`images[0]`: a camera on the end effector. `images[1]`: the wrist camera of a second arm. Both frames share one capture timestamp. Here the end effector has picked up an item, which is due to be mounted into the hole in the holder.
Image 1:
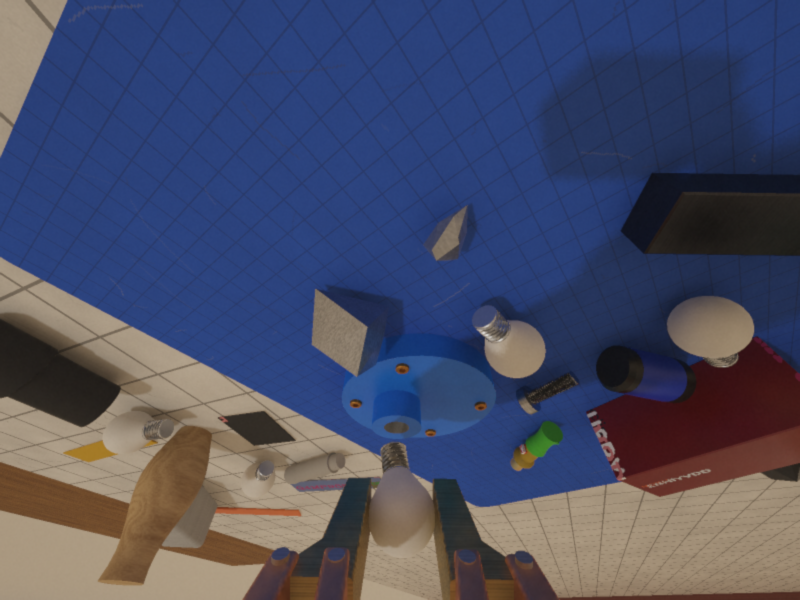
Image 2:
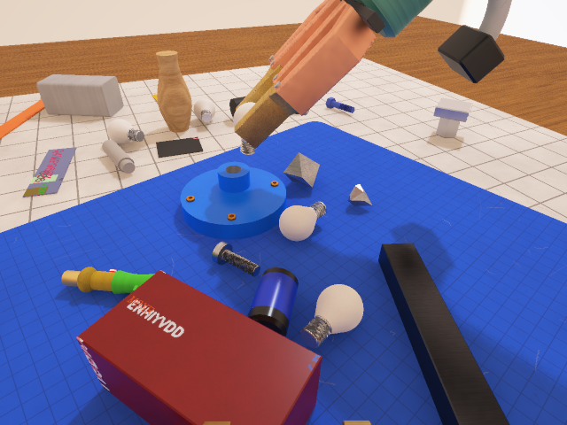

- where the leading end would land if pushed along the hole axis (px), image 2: (248, 168)
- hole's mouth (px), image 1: (396, 427)
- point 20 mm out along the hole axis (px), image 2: (231, 146)
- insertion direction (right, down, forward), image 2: [-0.01, 0.80, 0.59]
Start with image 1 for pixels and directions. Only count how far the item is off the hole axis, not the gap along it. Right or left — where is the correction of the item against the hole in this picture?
Right
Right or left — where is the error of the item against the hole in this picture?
Left
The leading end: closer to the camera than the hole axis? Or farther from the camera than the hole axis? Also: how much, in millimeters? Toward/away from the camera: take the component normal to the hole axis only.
closer, 12.0 mm
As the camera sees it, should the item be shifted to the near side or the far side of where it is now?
the far side
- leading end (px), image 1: (393, 448)
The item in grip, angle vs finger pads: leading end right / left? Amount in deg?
left, 9°
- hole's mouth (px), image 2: (233, 169)
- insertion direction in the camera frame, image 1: [0.01, -0.67, 0.74]
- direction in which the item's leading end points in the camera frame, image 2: [-0.16, 0.70, 0.69]
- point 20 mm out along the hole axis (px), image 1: (395, 468)
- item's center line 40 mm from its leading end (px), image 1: (407, 555)
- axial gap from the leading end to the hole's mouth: 15.5 mm
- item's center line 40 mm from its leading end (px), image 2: (252, 104)
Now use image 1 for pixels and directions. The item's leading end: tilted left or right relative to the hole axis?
left
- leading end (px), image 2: (247, 151)
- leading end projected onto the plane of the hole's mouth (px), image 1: (393, 416)
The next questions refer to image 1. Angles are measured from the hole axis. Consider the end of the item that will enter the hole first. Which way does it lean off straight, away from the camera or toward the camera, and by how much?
Away from the camera, 8°
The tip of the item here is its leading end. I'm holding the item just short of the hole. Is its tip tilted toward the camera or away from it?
Away from the camera.
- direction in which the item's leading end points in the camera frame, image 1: [-0.14, -0.55, 0.82]
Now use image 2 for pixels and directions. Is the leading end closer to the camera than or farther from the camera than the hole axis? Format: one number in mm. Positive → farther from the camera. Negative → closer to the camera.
0.7
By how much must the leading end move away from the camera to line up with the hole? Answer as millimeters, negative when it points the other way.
-0.7
